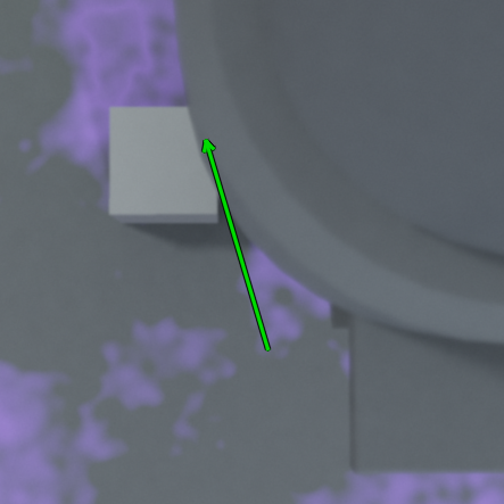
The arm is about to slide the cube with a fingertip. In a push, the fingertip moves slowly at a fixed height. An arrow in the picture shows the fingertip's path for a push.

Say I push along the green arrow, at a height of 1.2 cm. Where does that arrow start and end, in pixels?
From [267, 349] to [206, 141]

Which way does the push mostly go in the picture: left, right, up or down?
up

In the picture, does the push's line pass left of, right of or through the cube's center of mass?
Right of it

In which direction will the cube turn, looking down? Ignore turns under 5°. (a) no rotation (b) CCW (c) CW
b
